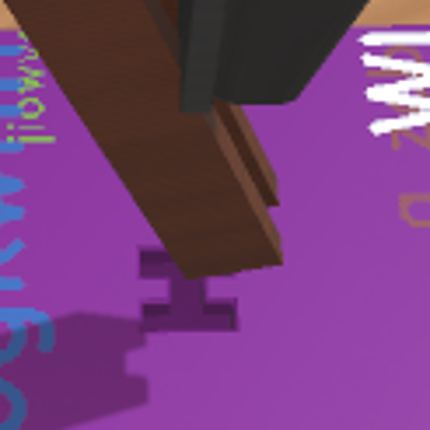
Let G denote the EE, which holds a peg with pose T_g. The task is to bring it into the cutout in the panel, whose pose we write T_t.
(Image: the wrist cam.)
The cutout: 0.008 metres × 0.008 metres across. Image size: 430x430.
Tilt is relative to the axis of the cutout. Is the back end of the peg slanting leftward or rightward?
It slants leftward.
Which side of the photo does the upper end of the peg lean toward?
The left.
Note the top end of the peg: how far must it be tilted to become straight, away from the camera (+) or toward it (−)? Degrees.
5°
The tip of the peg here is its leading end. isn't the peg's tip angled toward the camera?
no
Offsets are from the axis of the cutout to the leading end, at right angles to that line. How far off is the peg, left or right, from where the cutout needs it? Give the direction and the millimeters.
3 mm right
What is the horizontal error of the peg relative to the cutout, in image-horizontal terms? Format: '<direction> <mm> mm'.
right 3 mm
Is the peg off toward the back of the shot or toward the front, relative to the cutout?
Toward the front
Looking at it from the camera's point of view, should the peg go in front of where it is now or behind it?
behind
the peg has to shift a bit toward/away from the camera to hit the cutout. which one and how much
away, 2 mm
